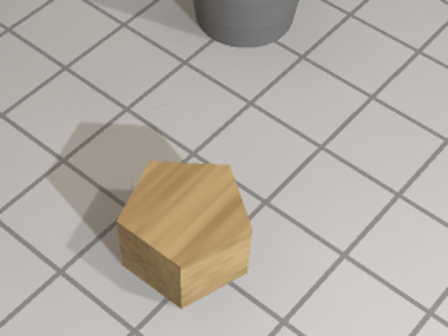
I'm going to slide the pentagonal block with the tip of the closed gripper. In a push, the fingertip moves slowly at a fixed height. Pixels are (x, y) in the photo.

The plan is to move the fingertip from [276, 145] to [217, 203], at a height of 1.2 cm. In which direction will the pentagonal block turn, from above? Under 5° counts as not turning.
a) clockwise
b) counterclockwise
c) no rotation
c
